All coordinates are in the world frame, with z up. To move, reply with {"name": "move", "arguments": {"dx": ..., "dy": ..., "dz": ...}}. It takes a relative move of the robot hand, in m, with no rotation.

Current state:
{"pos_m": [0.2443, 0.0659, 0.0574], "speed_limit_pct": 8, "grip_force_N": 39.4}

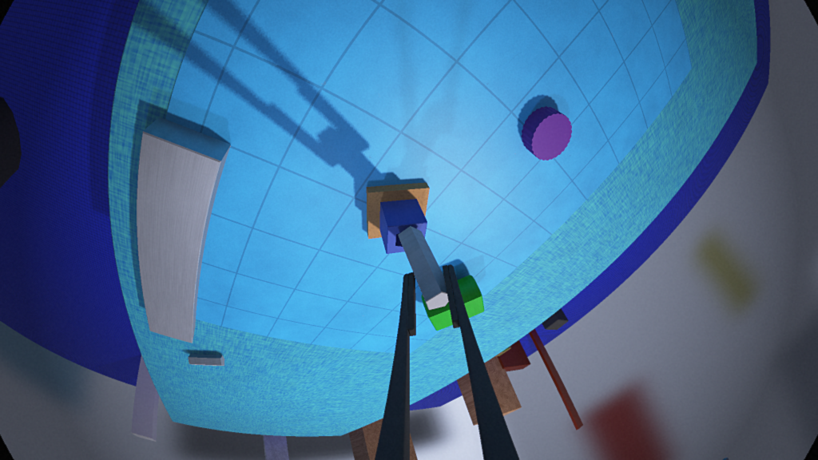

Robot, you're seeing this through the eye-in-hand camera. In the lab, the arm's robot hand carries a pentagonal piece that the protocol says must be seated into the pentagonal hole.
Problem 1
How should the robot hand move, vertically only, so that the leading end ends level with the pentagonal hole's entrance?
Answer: {"name": "move", "arguments": {"dx": 0.0000, "dy": 0.0000, "dz": -0.0026}}
